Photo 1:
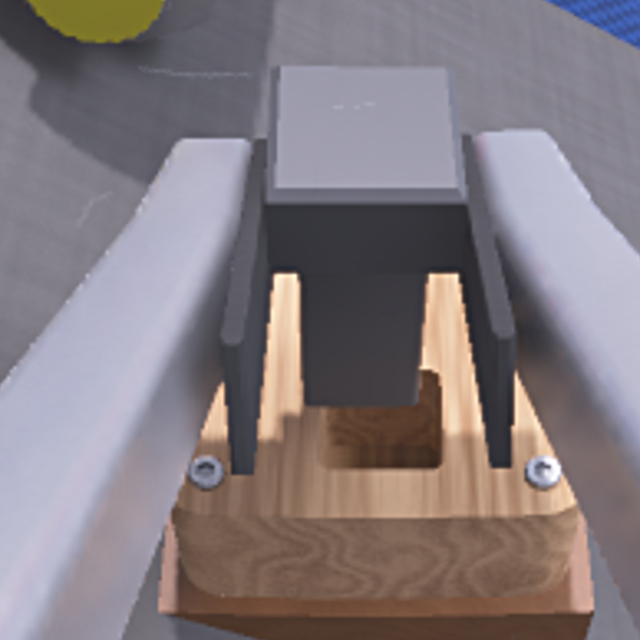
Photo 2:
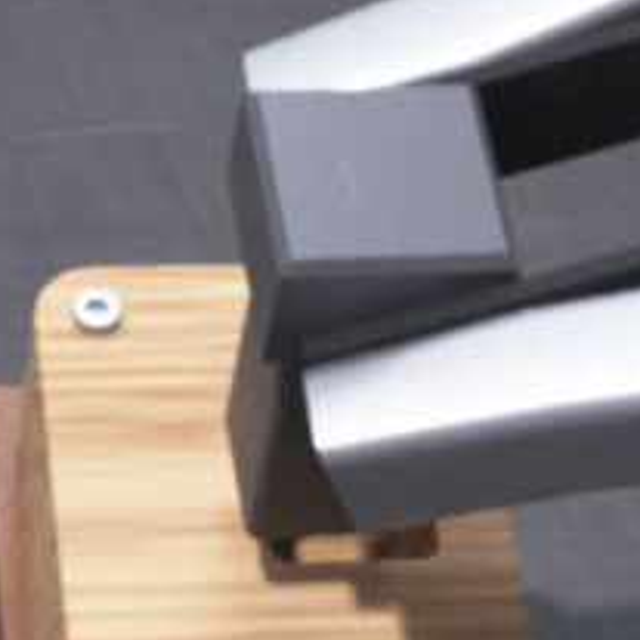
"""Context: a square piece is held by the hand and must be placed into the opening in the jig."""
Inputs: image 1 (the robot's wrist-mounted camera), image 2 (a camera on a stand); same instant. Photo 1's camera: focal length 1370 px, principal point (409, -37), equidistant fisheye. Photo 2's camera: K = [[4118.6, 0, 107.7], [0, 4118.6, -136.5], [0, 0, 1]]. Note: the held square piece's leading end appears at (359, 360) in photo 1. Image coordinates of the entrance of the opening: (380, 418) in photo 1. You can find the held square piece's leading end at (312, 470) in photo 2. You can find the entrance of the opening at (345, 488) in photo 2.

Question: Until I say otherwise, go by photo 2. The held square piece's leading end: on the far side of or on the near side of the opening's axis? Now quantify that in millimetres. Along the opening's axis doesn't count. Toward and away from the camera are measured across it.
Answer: Near side, 3.8 mm
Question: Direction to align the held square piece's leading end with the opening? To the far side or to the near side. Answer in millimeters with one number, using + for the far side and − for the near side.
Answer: 3.8
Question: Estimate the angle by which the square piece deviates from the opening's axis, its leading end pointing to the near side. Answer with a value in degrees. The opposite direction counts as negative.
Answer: 2
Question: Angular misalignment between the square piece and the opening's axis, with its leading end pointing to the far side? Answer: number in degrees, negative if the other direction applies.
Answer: -2
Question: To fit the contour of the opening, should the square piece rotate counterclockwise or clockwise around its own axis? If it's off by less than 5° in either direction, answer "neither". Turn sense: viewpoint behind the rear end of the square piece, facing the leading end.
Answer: neither
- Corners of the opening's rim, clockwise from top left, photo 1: (320, 369), (440, 369), (444, 470), (317, 470)
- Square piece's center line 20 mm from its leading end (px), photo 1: (361, 254)
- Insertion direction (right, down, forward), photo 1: [-0.01, 0.79, 0.61]
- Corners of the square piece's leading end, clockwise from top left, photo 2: (222, 409), (377, 402), (404, 532), (246, 540)
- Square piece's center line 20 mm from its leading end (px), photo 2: (345, 327)
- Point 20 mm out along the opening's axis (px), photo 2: (379, 353)
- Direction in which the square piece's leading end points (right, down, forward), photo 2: [-0.10, 0.70, 0.71]
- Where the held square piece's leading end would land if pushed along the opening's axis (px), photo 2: (302, 513)
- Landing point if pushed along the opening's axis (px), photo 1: (360, 390)
